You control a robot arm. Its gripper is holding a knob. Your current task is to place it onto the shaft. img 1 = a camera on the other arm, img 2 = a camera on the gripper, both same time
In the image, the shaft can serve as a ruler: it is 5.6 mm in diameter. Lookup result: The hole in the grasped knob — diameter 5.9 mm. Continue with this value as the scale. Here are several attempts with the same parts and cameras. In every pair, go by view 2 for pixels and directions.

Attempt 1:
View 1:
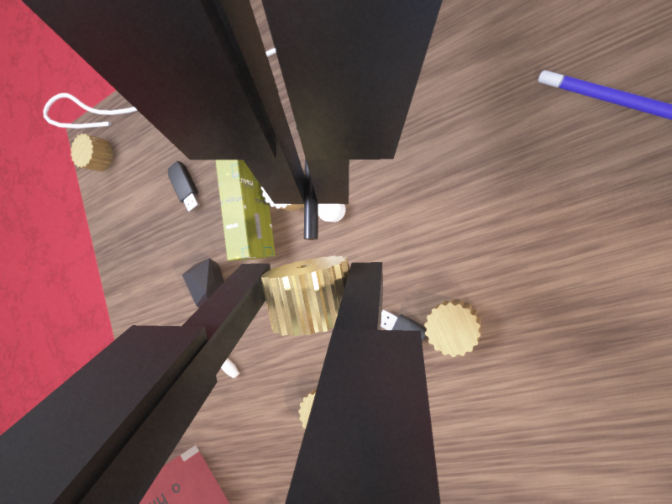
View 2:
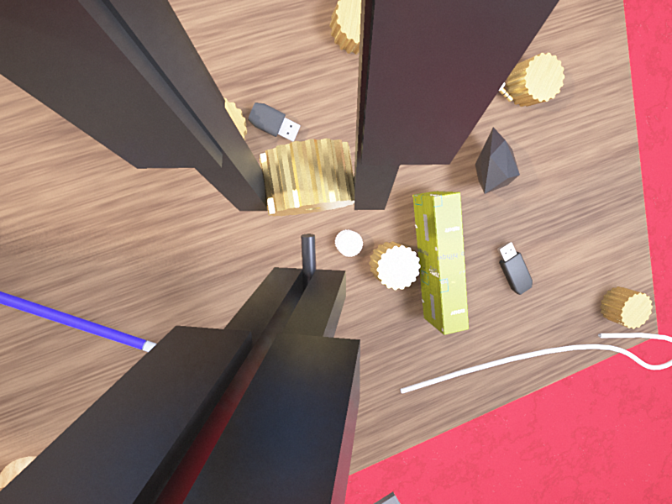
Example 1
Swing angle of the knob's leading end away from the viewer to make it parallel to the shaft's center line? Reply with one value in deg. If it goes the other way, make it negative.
16
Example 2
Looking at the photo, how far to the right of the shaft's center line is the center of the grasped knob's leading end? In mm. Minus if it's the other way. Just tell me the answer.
2.5
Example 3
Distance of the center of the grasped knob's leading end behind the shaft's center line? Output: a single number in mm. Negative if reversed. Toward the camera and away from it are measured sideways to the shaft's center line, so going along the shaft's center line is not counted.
-0.5
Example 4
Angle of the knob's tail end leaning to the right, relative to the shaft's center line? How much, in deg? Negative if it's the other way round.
-7
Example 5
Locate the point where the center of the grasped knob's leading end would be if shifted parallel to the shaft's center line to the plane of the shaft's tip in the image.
(314,235)

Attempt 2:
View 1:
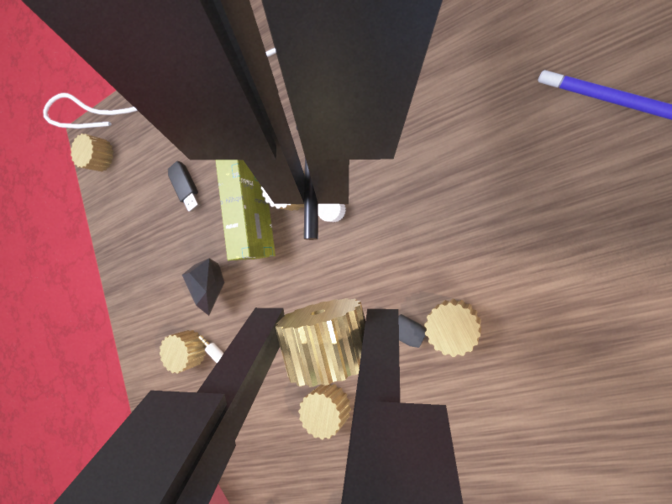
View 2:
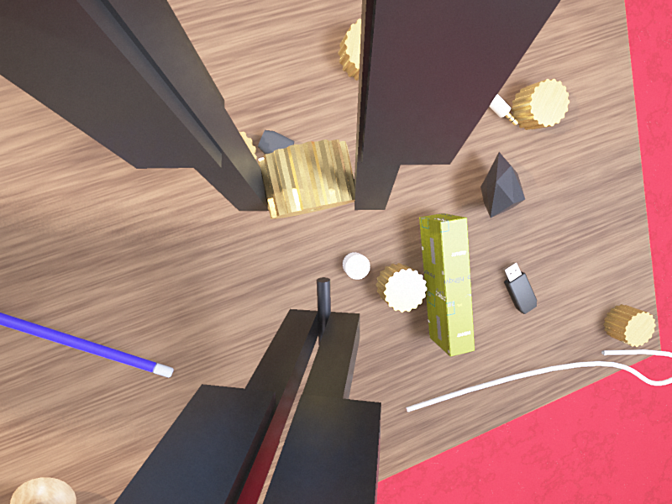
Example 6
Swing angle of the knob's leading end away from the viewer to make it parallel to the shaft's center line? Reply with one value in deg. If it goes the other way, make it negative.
14
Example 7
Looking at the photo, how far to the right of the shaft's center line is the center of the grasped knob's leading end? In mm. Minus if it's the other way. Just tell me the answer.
-2.4
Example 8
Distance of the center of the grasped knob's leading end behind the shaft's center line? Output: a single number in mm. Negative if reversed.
1.9
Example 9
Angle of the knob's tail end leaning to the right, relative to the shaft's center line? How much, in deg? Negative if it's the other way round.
-11
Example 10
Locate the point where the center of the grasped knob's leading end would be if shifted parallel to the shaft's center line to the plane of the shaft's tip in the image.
(317,278)

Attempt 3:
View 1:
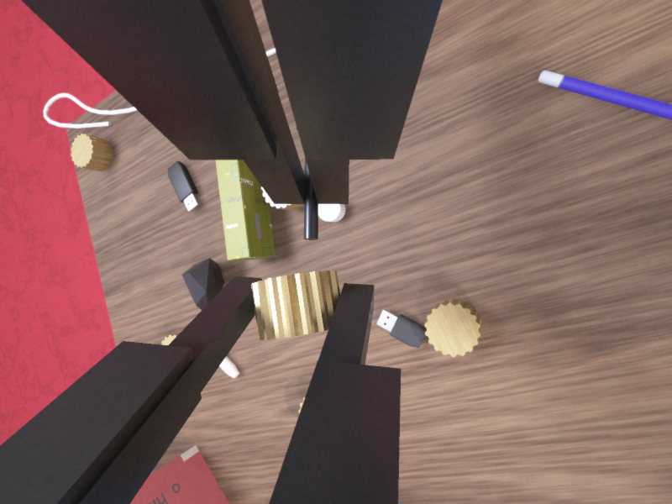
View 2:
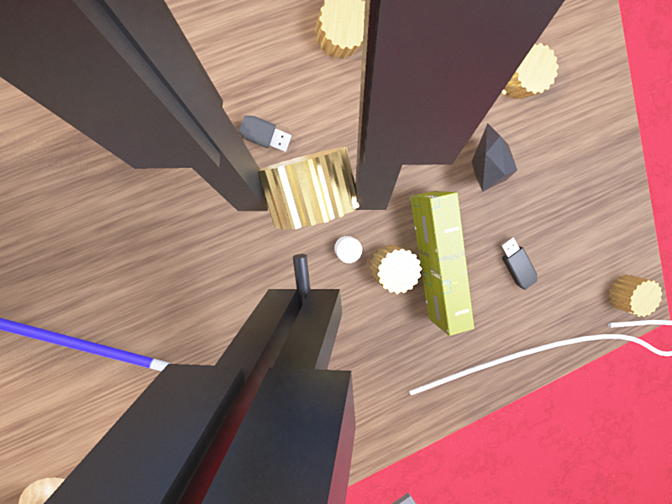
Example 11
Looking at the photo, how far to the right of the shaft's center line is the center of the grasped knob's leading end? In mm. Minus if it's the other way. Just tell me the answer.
8.2
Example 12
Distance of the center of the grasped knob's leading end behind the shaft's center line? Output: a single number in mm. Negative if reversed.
3.7
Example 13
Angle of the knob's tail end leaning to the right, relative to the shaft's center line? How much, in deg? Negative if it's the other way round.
-10
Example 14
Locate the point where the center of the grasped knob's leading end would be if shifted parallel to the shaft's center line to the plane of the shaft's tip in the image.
(320,251)

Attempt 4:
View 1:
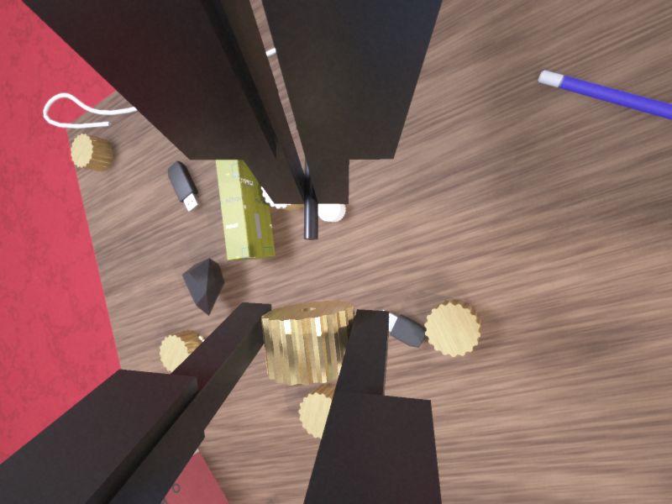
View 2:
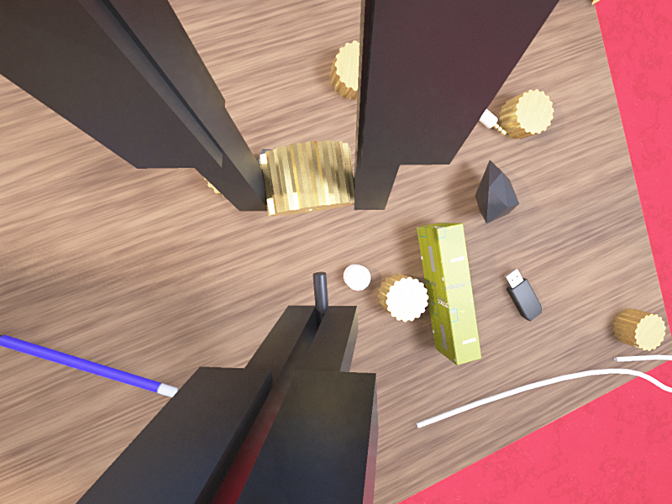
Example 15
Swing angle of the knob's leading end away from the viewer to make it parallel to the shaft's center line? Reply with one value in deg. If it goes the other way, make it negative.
9
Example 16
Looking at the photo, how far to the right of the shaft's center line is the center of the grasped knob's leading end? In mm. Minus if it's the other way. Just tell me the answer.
-0.6
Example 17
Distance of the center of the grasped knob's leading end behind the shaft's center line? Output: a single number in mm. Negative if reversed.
-4.7
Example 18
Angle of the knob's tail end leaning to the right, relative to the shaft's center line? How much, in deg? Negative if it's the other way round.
-4
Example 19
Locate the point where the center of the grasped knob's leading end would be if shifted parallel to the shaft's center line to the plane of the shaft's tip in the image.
(318,277)
